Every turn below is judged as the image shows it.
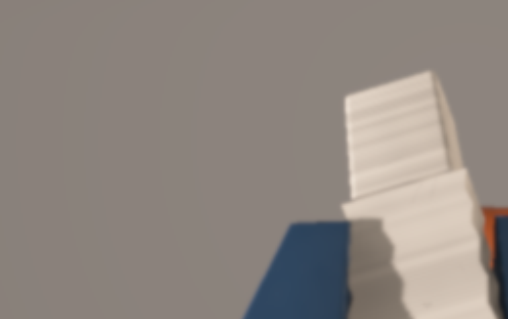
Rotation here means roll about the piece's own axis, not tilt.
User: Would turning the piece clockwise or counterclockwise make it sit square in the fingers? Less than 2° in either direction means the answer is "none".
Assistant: clockwise
